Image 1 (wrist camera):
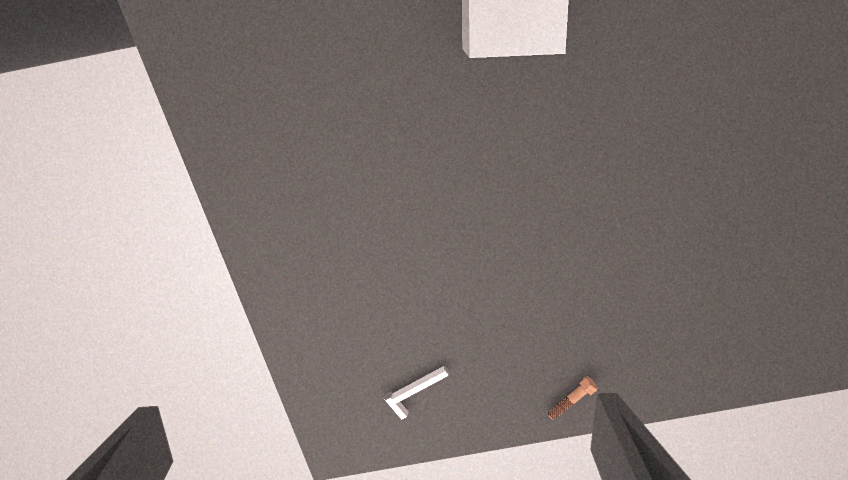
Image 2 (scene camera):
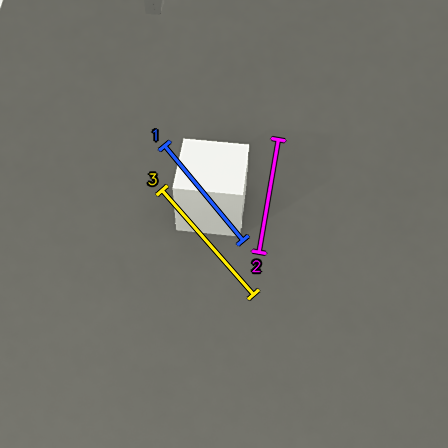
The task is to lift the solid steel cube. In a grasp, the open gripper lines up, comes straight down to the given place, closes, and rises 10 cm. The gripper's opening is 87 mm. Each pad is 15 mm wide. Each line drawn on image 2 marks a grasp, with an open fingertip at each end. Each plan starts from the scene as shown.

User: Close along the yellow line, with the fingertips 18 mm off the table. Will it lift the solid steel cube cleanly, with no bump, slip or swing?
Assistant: No

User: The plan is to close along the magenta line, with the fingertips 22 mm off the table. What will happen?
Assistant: The fingers miss it, and close on air.

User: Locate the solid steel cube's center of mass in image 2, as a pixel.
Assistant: [212, 188]
